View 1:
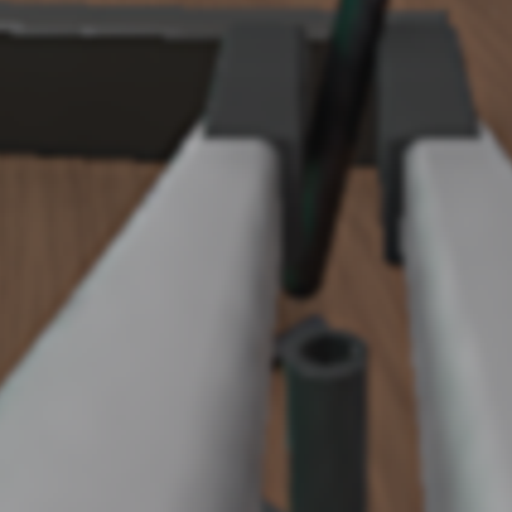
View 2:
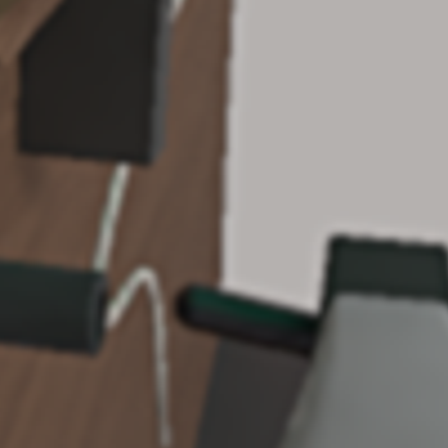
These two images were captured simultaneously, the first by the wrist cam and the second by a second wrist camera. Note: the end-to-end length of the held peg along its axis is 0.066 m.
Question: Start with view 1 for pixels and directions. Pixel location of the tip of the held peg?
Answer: (296, 298)
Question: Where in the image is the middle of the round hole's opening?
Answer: (326, 349)
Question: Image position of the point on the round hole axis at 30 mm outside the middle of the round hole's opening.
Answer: (324, 163)
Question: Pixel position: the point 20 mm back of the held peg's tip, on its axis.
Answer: (326, 164)
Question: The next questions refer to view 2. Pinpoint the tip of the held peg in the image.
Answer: (172, 300)
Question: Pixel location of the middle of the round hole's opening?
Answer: (101, 314)
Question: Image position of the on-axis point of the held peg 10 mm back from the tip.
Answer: (244, 318)
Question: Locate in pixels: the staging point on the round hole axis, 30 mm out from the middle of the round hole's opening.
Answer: (318, 336)
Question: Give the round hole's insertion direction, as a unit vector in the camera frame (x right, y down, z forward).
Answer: [-0.99, -0.09, -0.04]
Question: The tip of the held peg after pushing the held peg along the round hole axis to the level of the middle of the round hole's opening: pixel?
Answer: (99, 292)
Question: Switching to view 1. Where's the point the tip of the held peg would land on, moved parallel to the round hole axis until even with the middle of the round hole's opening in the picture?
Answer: (297, 357)
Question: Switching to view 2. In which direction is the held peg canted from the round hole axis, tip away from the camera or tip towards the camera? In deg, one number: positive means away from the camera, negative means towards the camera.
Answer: -12
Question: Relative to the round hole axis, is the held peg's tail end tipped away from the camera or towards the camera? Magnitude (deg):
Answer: away, 12 deg
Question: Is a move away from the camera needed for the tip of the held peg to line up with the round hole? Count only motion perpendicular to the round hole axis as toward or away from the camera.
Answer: yes
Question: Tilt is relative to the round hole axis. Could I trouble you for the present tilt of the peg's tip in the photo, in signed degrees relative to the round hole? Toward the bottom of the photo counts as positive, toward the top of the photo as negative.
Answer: -8°
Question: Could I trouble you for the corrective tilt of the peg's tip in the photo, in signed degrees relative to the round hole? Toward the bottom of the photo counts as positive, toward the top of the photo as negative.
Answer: +8°
